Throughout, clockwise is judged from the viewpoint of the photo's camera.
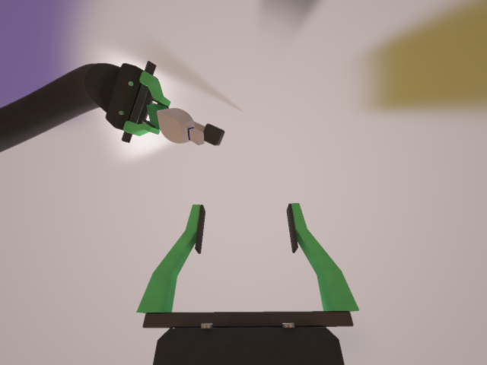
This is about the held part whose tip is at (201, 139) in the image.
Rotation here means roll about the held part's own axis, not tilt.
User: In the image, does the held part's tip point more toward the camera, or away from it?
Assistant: Toward
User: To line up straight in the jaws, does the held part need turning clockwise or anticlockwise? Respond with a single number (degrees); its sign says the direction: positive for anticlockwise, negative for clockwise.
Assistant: -31
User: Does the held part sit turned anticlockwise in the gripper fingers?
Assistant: Yes
